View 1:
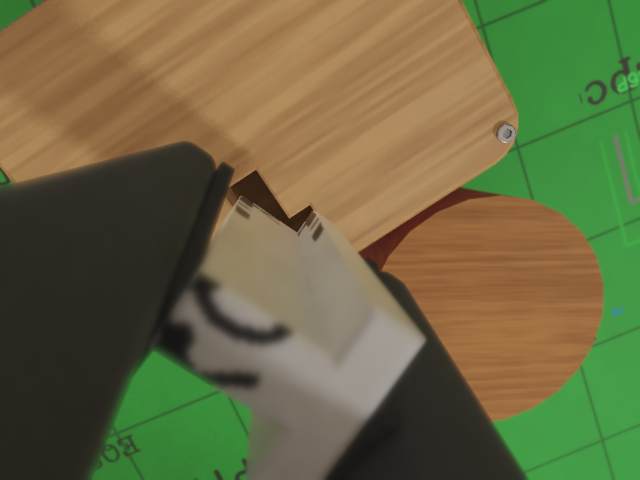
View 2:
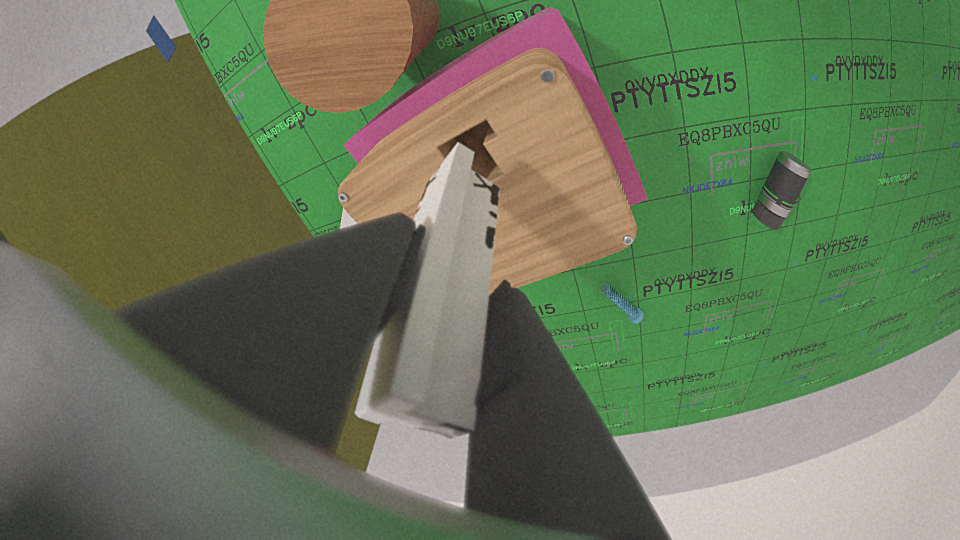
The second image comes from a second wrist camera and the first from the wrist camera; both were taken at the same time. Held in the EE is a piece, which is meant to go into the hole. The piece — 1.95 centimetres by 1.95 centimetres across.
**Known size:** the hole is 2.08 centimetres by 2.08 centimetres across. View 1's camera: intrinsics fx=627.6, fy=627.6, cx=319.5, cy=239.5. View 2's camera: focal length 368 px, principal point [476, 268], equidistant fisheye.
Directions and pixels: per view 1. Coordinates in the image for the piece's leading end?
[270, 237]

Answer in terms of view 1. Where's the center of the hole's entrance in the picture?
[264, 218]

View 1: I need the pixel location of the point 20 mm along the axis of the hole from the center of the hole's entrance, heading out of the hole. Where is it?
[267, 242]

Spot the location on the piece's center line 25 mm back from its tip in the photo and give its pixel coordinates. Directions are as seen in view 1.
[270, 259]

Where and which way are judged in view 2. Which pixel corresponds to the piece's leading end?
[467, 178]

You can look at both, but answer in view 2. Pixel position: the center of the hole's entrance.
[476, 157]

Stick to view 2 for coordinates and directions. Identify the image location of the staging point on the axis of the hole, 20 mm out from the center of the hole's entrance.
[467, 184]

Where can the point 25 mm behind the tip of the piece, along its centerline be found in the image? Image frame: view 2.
[456, 231]

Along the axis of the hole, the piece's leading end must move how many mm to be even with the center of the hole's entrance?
16.2 mm

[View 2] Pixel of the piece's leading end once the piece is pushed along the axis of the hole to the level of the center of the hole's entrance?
[475, 157]

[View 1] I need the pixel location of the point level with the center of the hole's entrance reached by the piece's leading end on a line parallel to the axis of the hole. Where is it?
[267, 218]

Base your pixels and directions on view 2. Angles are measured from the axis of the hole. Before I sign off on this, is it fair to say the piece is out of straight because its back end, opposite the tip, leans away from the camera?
Yes

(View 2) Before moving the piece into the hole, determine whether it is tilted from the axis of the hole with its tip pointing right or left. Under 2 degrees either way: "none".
Left

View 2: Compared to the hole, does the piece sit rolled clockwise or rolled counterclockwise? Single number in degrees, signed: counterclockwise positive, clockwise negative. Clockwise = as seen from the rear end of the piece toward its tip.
22

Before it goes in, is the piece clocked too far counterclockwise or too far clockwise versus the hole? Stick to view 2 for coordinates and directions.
counterclockwise

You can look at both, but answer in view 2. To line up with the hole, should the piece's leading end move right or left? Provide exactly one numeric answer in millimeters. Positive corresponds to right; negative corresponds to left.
0.6

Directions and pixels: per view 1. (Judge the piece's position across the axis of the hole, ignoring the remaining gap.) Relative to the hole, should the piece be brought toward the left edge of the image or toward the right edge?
It should be brought toward the left edge.

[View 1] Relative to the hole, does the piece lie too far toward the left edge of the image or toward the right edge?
It lies too far toward the right edge.
